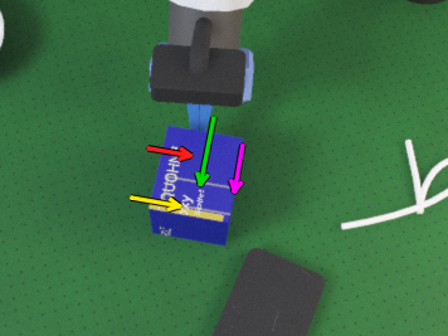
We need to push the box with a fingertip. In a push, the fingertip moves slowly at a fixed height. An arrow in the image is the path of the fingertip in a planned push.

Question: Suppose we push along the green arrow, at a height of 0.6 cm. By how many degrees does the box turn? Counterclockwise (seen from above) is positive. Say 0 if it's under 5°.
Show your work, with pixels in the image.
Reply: The push goes from (213, 118) to (200, 184).
In the image, it goes mostly down.
The center of mass is at (197, 186). Projected to the push's height, it's at (196, 197).
The push's line passes through the center of mass.
Pushing down, through the center of mass, slides it with almost no turn.
Answer: 0
